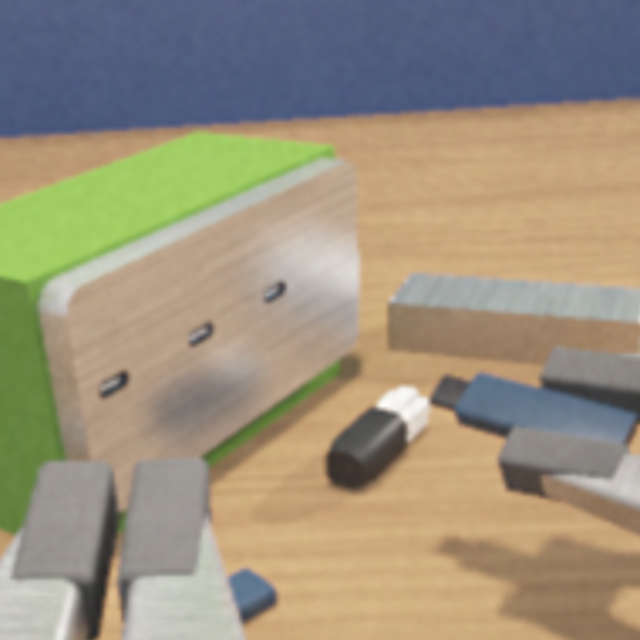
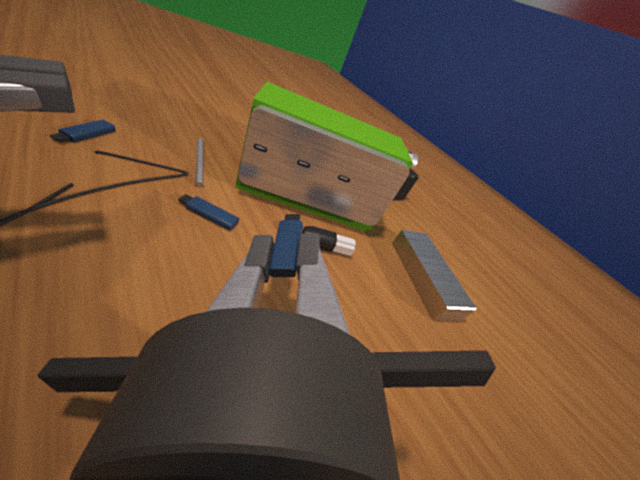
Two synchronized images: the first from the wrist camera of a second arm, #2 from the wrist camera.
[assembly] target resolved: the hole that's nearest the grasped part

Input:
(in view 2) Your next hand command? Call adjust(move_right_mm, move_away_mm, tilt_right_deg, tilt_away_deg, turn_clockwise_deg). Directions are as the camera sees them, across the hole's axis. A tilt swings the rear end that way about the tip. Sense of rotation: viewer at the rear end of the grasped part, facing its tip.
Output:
adjust(1.0, 0.4, 0, -3, 23)
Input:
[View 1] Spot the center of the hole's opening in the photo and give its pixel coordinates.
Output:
(201, 334)
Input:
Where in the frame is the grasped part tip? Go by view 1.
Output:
(436, 389)
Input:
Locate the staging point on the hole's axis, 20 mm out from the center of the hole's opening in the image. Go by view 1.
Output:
(269, 349)
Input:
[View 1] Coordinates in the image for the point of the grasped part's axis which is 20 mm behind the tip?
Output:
(527, 414)
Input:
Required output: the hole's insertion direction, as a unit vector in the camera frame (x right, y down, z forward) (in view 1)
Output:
[-0.81, -0.25, 0.53]
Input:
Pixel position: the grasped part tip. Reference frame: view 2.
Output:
(292, 215)
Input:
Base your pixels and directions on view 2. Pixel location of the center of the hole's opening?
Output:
(303, 164)
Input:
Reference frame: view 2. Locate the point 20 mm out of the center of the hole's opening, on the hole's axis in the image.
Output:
(301, 177)
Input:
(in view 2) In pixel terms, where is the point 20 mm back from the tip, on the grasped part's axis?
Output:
(288, 241)
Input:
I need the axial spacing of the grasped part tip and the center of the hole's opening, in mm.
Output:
63.3
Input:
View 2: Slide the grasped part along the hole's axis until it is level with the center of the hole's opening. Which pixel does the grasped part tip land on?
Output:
(302, 163)
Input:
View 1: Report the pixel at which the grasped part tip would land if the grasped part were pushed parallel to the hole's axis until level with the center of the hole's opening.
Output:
(198, 334)
